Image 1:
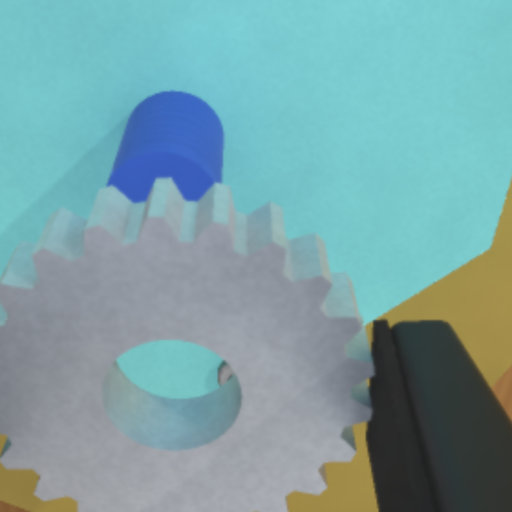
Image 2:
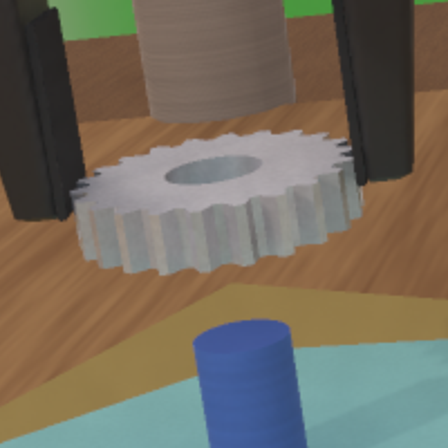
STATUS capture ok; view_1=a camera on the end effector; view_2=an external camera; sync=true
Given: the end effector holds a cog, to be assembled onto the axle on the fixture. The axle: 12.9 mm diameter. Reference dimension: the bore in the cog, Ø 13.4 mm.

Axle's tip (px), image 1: (162, 205)
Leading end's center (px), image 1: (177, 348)
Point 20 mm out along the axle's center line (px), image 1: (143, 308)
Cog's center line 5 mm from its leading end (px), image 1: (174, 378)
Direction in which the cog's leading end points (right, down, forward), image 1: [0.00, -0.47, 0.88]
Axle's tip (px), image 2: (241, 336)
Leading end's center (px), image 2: (222, 226)
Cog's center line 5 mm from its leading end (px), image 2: (216, 190)
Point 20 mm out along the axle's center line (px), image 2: (218, 189)
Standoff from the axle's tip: 12 mm
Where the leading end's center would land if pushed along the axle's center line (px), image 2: (235, 312)
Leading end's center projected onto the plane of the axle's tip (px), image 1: (185, 283)
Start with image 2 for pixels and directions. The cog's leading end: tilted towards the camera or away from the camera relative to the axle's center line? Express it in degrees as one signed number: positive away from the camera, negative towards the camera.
1
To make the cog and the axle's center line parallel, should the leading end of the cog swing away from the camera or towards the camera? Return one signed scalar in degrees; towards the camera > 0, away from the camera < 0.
1
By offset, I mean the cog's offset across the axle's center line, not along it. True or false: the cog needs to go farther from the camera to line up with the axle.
False
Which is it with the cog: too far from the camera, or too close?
Too far from the camera, 10 mm.
